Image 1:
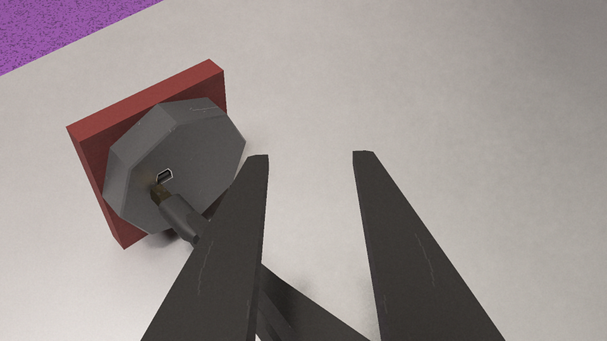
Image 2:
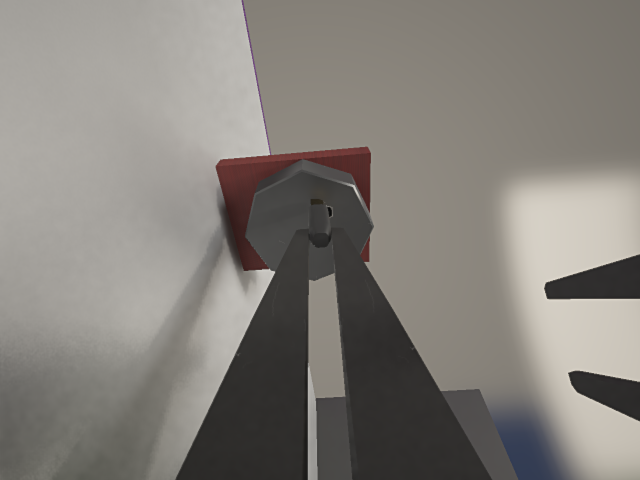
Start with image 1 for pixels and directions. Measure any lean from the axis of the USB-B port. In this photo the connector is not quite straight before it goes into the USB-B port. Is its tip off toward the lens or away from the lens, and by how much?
Away from the lens, 2.1°
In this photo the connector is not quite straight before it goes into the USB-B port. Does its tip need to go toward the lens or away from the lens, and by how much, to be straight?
Toward the lens, 2.1°
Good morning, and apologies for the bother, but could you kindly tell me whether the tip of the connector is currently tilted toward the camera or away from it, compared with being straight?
Away
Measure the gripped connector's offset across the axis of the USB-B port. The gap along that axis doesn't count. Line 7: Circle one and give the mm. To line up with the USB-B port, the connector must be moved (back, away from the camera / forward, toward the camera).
Forward, toward the camera, 2.7 mm
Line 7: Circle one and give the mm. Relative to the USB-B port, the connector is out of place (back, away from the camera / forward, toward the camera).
Back, away from the camera, 2.7 mm
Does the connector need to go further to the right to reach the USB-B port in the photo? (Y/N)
Y
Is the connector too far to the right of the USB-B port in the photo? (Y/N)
N
